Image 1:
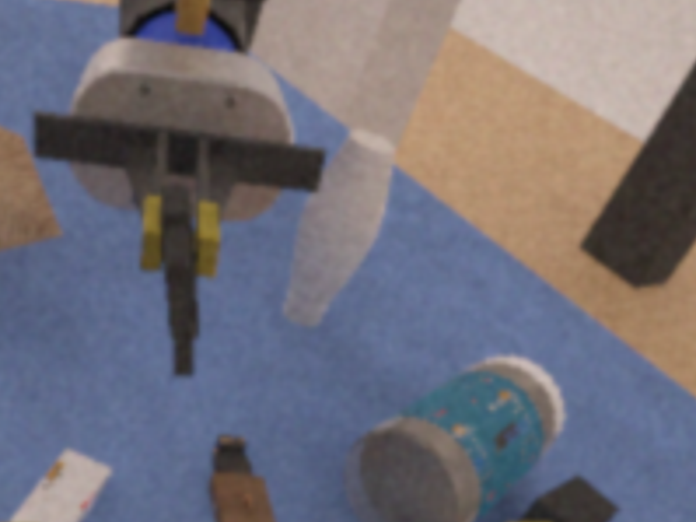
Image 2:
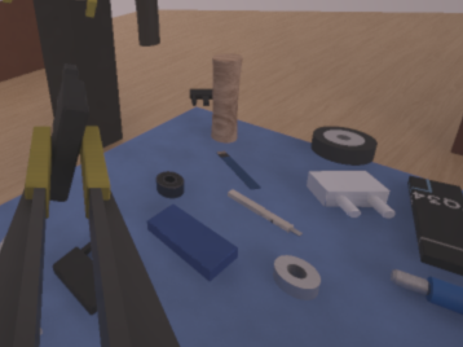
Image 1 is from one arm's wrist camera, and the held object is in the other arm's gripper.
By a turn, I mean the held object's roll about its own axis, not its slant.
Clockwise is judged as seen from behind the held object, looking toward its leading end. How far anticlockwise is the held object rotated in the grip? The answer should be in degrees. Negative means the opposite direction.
-10
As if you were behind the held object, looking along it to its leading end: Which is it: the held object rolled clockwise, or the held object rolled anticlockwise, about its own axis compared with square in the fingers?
Clockwise
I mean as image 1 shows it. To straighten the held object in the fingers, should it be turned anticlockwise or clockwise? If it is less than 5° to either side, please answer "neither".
Clockwise
